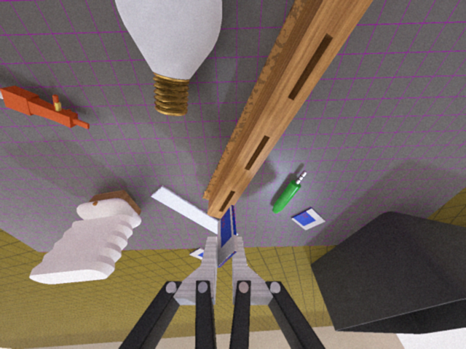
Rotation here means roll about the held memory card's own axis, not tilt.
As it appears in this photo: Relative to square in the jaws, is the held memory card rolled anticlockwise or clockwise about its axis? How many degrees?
26° clockwise

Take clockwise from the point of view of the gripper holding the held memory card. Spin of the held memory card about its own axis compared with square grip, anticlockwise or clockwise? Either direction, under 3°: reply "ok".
clockwise

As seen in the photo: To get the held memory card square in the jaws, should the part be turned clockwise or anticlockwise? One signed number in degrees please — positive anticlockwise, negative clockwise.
26
